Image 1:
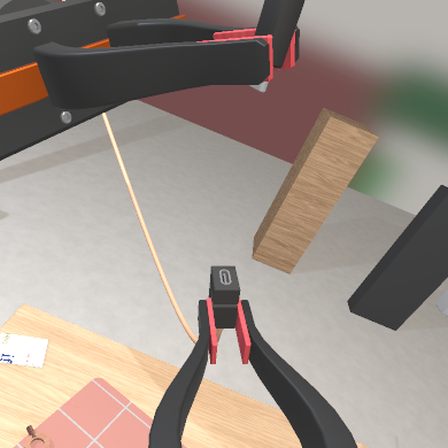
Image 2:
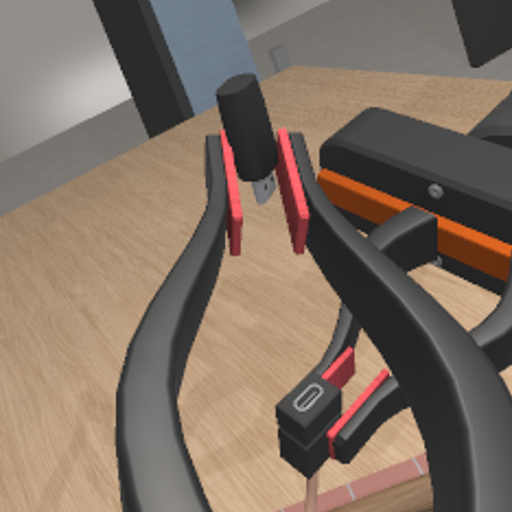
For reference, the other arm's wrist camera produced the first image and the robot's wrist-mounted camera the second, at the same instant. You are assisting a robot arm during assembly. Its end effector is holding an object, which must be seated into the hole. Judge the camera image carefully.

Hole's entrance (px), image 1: (225, 276)
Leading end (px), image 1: (256, 88)
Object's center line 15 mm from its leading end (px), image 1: (274, 31)
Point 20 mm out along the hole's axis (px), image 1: (229, 235)
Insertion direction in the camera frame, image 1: [0.00, 0.79, 0.62]
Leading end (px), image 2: (267, 195)
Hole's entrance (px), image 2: (308, 397)
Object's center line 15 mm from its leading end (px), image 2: (250, 137)
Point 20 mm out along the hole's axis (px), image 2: (304, 346)
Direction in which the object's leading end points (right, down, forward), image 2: [0.29, 0.90, 0.32]
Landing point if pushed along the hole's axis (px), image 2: (286, 400)
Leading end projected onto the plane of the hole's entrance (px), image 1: (233, 270)
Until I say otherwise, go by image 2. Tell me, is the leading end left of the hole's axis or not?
Yes
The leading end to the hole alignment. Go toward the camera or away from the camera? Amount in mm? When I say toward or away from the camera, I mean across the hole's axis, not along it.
0.8 mm away
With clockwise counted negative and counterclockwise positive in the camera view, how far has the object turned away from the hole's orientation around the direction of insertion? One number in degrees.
+19°
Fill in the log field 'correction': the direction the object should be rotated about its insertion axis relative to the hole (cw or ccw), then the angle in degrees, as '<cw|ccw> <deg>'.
cw 19
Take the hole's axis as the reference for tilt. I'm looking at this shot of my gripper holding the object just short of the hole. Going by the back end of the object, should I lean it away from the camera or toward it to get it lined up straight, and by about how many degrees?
Toward the camera, 8°
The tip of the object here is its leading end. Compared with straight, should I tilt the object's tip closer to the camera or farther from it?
Farther from the camera.
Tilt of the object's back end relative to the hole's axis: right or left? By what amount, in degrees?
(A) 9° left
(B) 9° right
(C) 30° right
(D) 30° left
A
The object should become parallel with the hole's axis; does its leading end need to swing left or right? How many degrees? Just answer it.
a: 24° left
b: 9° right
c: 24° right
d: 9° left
d
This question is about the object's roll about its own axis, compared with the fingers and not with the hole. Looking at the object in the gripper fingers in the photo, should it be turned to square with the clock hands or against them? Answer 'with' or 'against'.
against
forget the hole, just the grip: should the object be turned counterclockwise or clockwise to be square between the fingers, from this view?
counterclockwise
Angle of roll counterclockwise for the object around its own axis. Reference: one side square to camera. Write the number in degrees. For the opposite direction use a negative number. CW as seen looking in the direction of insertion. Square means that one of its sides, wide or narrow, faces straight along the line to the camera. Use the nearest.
-31
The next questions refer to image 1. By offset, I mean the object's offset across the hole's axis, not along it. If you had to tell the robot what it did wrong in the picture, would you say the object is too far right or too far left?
I'd say it's too far right.
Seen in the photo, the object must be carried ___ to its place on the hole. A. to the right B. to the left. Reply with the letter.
B
